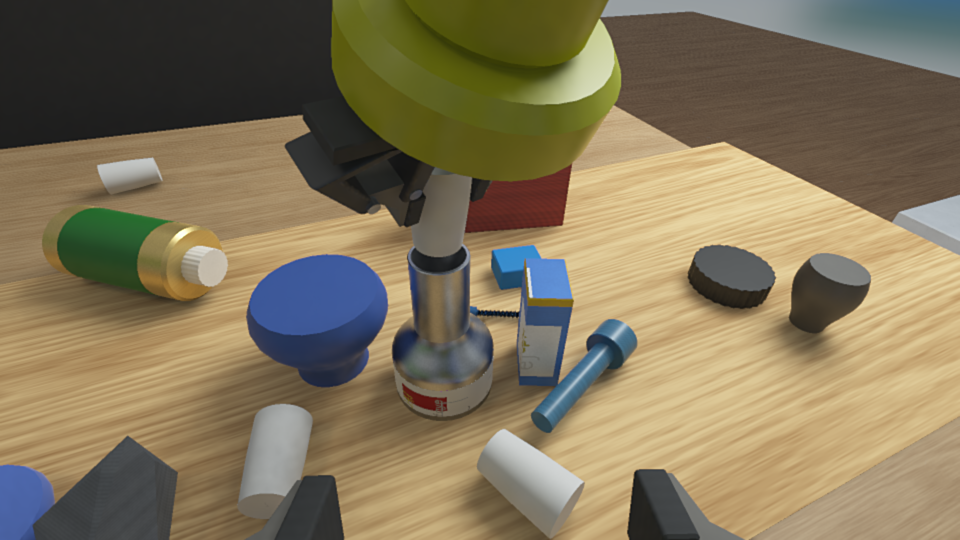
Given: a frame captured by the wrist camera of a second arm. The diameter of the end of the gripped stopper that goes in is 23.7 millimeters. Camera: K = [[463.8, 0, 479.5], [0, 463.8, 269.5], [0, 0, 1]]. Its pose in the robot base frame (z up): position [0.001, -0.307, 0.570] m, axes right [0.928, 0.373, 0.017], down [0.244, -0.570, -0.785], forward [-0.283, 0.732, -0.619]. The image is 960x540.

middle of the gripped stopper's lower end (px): (437, 240)
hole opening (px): (438, 254)
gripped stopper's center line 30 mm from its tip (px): (439, 178)
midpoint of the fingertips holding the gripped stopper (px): (434, 196)
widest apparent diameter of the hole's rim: 56 px
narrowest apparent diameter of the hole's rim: 33 px
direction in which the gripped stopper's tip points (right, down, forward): [-0.07, 0.73, 0.68]
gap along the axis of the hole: 7.3 mm
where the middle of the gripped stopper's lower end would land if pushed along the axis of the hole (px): (438, 254)
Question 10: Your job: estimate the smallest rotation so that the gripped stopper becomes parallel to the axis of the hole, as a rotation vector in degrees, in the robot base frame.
[-3, -5, 0]
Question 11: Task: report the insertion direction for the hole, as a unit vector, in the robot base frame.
[0.00, 0.00, -1.00]
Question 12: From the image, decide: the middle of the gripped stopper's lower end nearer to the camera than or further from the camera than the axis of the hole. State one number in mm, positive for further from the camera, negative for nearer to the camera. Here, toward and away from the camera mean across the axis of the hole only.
0.1
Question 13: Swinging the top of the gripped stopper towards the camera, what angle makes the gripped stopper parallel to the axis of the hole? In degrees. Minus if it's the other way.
-5
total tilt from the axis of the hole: 6 degrees
